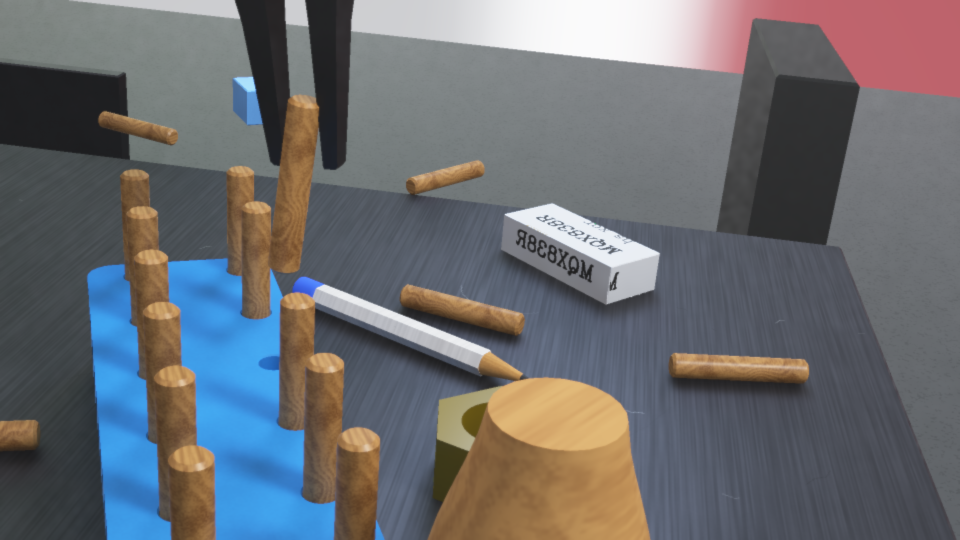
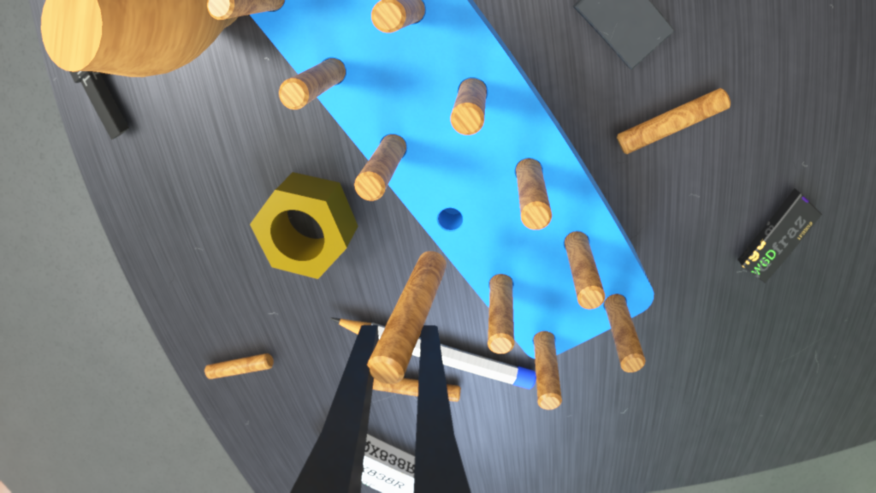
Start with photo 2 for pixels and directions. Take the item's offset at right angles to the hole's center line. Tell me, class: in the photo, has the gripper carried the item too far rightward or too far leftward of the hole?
It has carried it too far leftward.

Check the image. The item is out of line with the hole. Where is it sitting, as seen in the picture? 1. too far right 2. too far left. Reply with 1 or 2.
2

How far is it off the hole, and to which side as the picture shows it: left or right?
2.8 mm to the left

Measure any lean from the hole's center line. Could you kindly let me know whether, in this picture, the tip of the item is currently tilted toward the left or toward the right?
The tip is tilted toward the right.
